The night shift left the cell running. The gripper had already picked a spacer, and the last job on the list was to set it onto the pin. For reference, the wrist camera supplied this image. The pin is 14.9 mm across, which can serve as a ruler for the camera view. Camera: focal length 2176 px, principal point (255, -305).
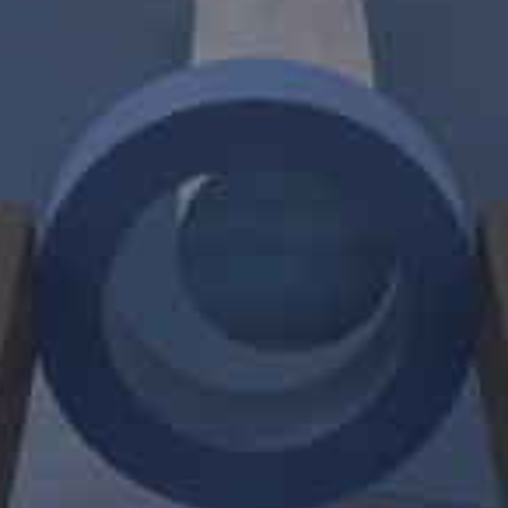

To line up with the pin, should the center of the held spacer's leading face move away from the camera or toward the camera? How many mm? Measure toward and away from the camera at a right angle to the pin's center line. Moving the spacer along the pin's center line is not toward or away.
away, 0.1 mm
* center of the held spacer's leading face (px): (255, 257)
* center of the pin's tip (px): (286, 250)
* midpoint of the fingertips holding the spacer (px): (255, 276)
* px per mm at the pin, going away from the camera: 13.9
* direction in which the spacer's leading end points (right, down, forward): [0.00, -0.19, 0.98]
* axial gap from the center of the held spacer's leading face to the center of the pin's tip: 1.3 mm
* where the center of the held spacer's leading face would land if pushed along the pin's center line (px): (255, 249)
